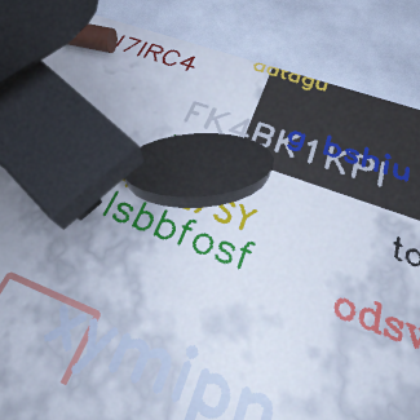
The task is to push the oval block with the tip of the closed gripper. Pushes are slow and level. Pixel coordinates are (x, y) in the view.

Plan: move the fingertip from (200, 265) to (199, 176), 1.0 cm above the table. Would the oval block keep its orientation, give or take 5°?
Yes.

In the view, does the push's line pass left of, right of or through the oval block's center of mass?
Through it

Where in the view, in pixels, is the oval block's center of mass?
(198, 170)
